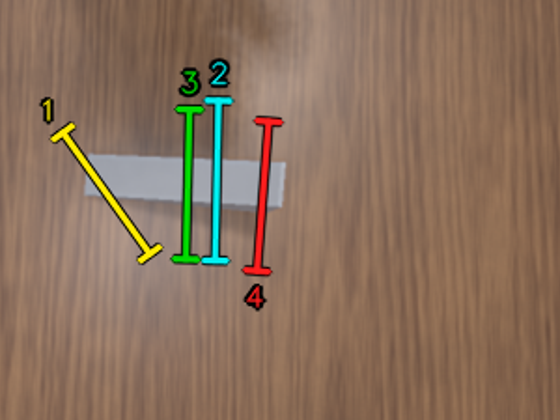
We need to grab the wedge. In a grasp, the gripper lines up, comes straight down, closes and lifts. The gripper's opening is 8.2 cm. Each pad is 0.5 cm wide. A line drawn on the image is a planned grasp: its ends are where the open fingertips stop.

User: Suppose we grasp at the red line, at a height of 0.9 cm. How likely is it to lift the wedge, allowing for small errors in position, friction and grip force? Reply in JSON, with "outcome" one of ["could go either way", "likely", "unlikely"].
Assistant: {"outcome": "likely"}
